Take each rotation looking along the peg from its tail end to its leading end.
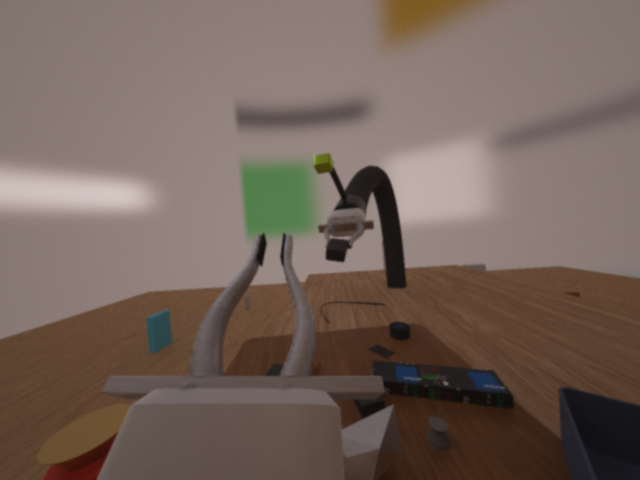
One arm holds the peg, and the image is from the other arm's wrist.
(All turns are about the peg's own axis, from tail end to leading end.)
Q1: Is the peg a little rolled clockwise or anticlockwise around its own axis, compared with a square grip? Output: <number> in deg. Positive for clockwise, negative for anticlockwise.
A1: -10.8

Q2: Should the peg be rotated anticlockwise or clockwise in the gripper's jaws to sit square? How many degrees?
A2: 10.8° clockwise
